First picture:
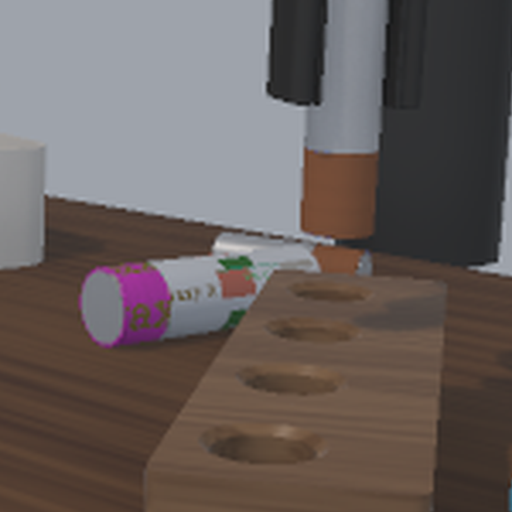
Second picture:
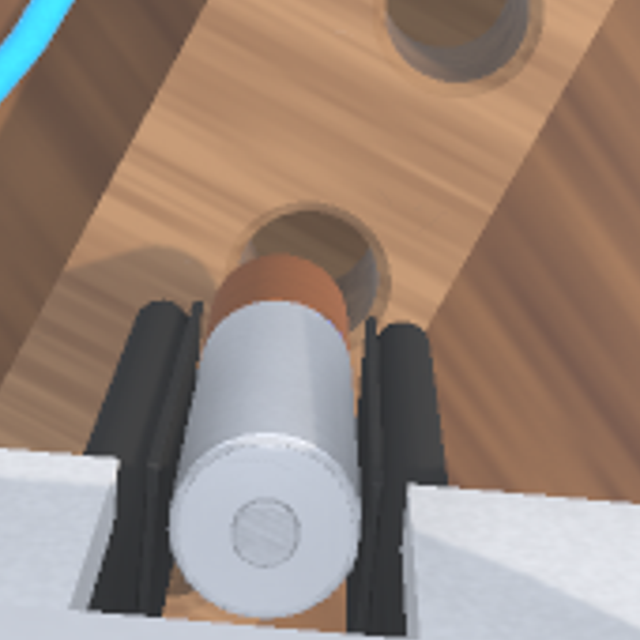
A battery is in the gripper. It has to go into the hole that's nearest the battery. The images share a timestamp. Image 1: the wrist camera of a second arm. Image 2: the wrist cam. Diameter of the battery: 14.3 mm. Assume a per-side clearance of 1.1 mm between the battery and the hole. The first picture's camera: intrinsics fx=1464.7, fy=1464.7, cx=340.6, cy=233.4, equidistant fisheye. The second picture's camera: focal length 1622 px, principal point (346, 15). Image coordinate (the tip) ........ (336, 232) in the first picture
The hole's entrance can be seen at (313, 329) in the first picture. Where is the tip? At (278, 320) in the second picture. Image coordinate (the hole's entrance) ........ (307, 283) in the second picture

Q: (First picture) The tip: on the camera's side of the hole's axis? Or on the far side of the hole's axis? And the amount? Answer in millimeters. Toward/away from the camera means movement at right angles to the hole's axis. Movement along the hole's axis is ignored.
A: 1.3 mm to the camera's side

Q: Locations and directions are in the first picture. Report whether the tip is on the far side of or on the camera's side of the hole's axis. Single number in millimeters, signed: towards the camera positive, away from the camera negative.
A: 1.3

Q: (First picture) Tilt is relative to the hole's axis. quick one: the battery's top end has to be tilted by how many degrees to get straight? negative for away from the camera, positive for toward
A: -2°

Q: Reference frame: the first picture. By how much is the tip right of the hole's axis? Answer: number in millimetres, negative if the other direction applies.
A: 3.3
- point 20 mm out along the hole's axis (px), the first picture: (319, 230)
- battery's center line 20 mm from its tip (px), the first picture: (342, 129)
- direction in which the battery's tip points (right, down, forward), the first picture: [-0.06, 0.98, 0.21]
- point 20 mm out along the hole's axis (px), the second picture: (303, 343)
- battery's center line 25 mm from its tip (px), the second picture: (273, 406)
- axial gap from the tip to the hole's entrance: 20.0 mm
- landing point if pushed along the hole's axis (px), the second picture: (285, 262)
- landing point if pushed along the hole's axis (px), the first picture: (329, 332)

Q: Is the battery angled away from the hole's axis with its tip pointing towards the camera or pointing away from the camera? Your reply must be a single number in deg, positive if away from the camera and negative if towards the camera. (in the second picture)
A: 2

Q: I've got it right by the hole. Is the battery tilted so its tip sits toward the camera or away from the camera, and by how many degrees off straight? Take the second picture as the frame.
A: Tip away from the camera, 2°
